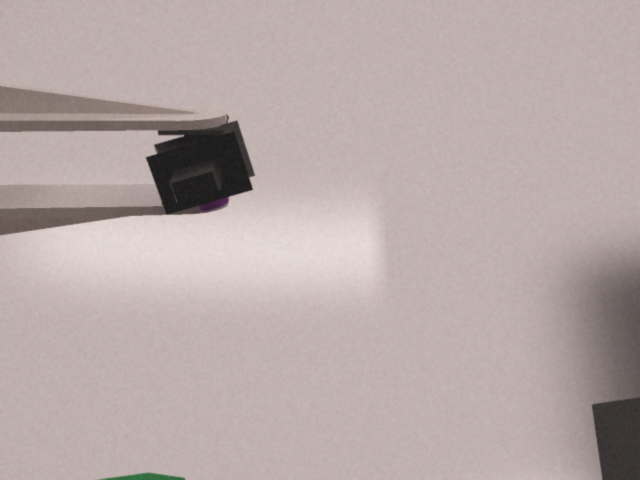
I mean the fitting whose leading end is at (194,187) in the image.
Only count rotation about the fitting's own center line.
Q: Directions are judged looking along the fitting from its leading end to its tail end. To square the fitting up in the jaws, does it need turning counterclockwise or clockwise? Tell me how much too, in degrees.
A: Clockwise, 16°
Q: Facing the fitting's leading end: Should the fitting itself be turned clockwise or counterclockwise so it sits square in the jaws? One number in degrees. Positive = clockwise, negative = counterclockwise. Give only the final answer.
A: 16
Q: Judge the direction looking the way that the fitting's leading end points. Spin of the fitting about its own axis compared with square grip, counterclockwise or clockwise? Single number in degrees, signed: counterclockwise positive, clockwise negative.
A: -16
